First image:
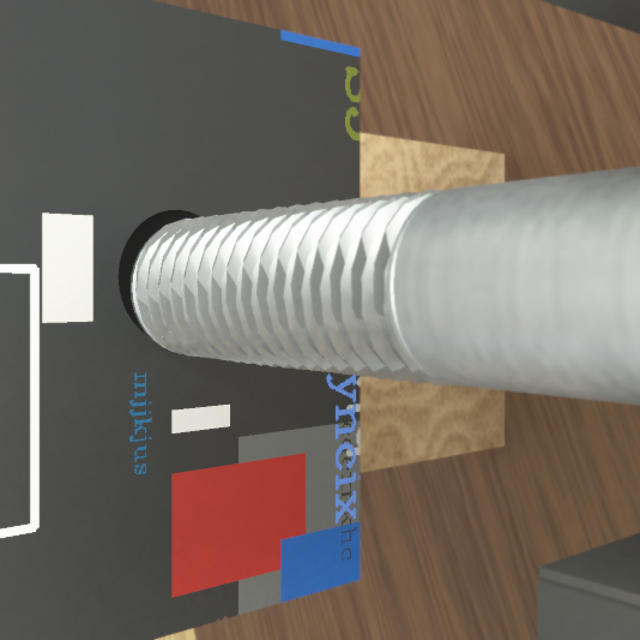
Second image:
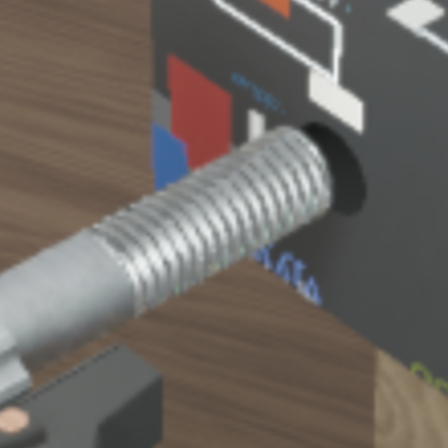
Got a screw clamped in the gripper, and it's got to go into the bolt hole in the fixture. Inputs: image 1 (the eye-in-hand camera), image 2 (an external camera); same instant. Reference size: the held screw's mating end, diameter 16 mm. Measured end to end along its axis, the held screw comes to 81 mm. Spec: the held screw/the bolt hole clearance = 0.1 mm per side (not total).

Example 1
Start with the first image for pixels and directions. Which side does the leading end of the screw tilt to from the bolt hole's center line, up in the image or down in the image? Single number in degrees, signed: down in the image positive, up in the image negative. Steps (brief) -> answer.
Leading end at [189, 287]
50 mm back along its center line: [545, 286]
If it were straight, that would be at [560, 290]
The difference has a component of 4.2 px up in the image
At about 13.75 px/mm, that's 4.2 / 13.75 = 0.3 mm
Its back end leans asin(0.3 / 50) = 0° that way
Answer: 0
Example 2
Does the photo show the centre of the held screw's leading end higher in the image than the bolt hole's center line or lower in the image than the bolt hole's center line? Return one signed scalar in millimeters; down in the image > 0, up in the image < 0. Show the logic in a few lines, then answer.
Leading end at [189, 287], bolt hole at [178, 277]
Gap along the axis ≈ 5.3 mm
Pushed straight in, it lands at [165, 287]
Its miss has a component of 10.4 px down in the image
Scale that way ≈ 8.32 px/mm
Offset = 10.4 / 8.32 = 1.2 mm
Answer: 1.2
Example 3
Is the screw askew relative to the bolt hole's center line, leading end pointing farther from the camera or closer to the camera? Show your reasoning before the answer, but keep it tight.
If it were straight, the screw would be seen about 33° from end-on
It's seen about 31° from end-on
Its back end leans 33 - 31 = 2° closer to the camera, so its leading end points farther from the camera
Answer: farther
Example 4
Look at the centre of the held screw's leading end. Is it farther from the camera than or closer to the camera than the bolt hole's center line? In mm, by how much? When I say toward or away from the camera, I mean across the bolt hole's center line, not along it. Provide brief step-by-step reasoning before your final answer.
The first image: leading end at [189, 287], bolt hole at [178, 277]
The second image: leading end at [301, 170], bolt hole at [330, 169]
Let g be the gap along the axis, d the offset away from the first image's camera, and s the offset downward in the first image
s ≈ 1.2 mm
In the first image it looks 1.2 mm out along the axis: 0.53 g + 0.85 d - 0.01 s = 1.2
In the second image it looks 4.1 mm out along the axis: 0.84 g + 0.4 d + 0.36 s = 4.1
Solving: g = 5.2 mm, d = -1.8 mm
Answer: 1.8 mm closer
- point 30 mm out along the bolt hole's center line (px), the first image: [346, 275]
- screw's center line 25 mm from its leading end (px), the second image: [183, 234]
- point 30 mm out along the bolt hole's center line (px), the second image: [189, 250]
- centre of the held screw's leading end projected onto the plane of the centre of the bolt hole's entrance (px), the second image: [325, 156]
